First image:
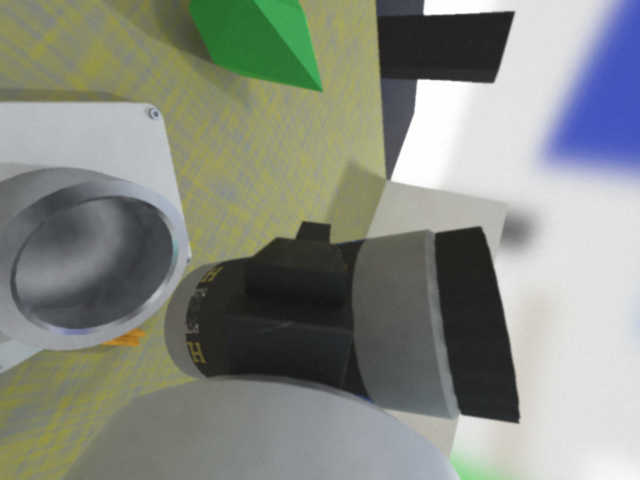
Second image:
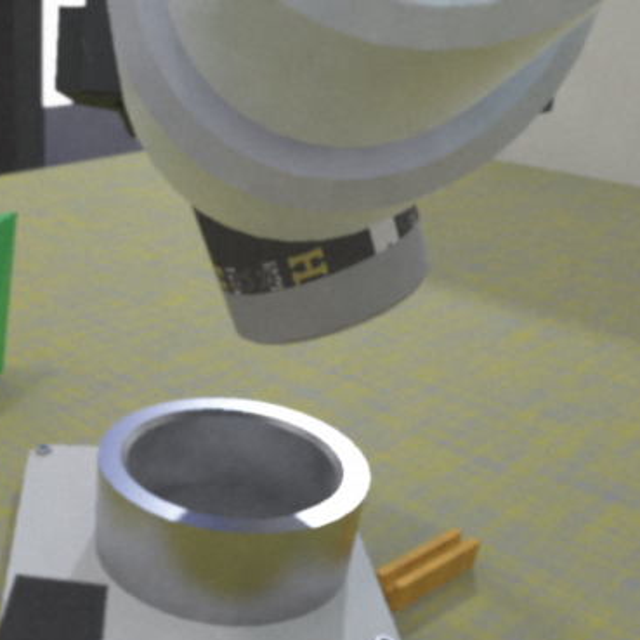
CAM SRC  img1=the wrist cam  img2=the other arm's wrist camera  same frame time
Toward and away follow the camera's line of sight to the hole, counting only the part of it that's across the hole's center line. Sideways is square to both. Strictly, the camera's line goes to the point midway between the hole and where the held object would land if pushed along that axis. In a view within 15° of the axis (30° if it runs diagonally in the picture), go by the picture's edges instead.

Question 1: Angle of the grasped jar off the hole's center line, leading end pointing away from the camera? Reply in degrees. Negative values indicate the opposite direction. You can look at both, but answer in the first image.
19
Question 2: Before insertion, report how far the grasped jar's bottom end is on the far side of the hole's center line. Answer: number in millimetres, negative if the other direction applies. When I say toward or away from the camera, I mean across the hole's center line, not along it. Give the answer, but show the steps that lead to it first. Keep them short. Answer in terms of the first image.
The first image: leading end at [216, 317], hole at [115, 265]
The second image: leading end at [330, 301], hole at [231, 457]
Let g be the gap along the axis, d the offset away from the first image's camera, and s the offset downward in the first image
s ≈ 0.0 mm
In the first image it looks 48.8 mm out along the axis: 0.58 g + 0.81 d = 48.8
In the second image it looks 46.7 mm out along the axis: 0.87 g + 0.32 d - 0.36 s = 46.7
Solving: g = 42.8 mm, d = 29.6 mm
Answer: 29.6
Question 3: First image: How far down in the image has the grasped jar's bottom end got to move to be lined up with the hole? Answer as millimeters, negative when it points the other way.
0.0
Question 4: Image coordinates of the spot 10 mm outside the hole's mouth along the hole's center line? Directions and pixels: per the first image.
[128, 272]
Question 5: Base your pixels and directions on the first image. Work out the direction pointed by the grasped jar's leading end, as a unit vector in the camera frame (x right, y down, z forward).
[-0.87, 0.15, 0.47]
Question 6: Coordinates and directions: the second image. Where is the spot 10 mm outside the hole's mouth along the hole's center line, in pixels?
[235, 427]
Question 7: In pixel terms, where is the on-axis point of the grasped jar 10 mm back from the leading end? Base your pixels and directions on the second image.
[321, 268]
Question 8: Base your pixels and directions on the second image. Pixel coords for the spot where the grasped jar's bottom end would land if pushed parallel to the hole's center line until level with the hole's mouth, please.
[306, 435]
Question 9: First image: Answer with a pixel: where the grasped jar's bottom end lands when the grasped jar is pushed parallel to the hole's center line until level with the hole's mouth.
[159, 288]
